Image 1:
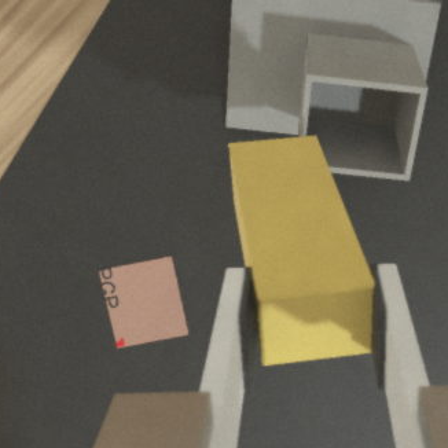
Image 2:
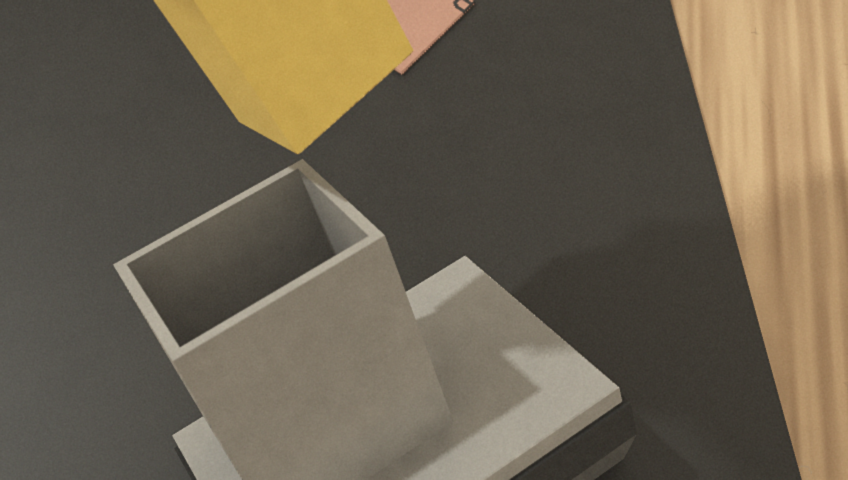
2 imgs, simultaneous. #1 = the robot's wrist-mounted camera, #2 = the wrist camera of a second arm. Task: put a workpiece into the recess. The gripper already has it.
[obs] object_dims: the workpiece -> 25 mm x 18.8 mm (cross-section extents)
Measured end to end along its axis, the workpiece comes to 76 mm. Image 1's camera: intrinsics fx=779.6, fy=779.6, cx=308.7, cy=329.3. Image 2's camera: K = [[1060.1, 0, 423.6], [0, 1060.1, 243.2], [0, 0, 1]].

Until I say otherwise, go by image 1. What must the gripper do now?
Tilt the workpiece's back end 10° left and 3° toward the camera, pivoting on its tip. Turn it 8° clockwise, as seen from its back end. Move the workpiece 25.5 mm right and 6.9 mm toward the camera. Then push it straight in.
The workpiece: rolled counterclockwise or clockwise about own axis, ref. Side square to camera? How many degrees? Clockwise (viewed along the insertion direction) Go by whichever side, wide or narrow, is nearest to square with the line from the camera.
clockwise, 11°
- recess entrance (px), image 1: (360, 129)
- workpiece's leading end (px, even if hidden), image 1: (274, 168)
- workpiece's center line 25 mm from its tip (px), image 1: (285, 210)
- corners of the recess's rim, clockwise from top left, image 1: (311, 81), (420, 93), (404, 174), (302, 164)
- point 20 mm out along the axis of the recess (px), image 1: (363, 156)
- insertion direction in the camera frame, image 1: [0.01, -0.58, 0.81]
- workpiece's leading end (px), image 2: (326, 89)
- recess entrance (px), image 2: (243, 250)
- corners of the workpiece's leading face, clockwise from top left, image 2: (245, 123), (349, 32), (410, 54), (300, 153)
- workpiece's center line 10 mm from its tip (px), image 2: (296, 41)
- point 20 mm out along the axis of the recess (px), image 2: (193, 147)
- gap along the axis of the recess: 12.4 mm
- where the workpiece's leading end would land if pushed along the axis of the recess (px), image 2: (349, 150)
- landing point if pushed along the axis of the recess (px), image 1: (275, 151)
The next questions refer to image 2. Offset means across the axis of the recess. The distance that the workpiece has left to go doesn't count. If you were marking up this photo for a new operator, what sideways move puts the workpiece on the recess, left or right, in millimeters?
Left, 21.8 mm
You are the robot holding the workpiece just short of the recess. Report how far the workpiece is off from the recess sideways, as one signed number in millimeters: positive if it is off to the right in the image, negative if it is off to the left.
+21.8 mm
